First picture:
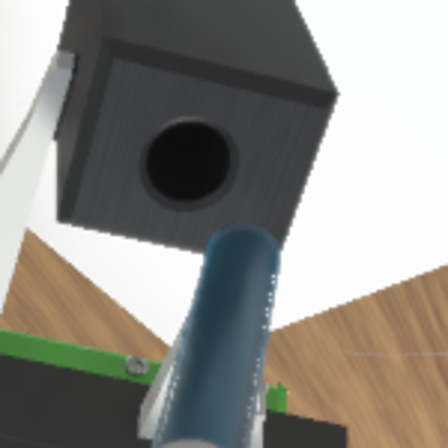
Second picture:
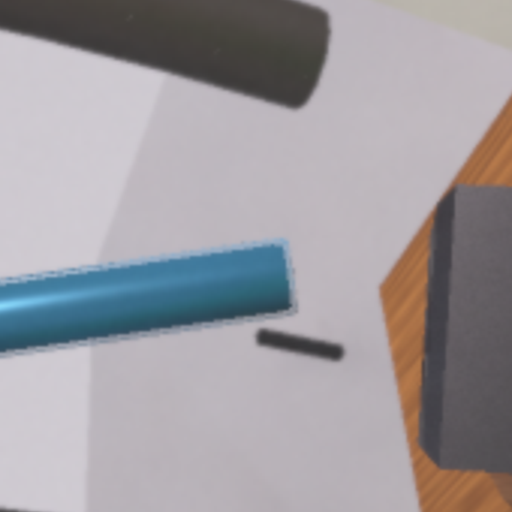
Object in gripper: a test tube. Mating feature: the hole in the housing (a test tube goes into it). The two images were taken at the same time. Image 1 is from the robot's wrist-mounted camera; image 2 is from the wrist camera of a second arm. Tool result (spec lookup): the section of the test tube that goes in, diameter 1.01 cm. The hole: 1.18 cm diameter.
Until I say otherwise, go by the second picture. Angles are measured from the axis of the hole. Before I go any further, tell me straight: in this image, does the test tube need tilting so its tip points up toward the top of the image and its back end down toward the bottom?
No
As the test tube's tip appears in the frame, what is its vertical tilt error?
Tip tilted up
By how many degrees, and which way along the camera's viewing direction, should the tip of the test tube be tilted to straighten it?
5° toward the camera
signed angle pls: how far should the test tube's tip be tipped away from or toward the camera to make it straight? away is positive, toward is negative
-5°
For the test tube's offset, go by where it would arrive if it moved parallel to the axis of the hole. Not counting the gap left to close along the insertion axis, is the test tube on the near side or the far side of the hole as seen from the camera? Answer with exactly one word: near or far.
near
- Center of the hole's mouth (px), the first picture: (188, 165)
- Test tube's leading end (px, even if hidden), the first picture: (244, 254)
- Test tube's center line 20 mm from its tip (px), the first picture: (227, 328)
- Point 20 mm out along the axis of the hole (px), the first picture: (201, 226)
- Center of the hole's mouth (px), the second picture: (426, 340)
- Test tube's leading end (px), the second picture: (293, 275)
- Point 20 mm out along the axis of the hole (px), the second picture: (273, 333)
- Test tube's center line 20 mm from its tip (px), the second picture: (139, 298)
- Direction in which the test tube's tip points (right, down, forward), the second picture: [0.99, -0.14, -0.03]
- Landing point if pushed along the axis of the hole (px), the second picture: (430, 282)
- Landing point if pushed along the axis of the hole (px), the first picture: (230, 200)
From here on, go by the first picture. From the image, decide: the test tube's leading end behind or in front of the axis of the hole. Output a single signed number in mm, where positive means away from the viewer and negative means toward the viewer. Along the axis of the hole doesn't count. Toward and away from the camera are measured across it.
+6.6
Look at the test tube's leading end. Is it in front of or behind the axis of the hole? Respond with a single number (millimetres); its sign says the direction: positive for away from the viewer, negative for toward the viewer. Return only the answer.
+6.6
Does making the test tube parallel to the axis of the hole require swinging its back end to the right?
Yes
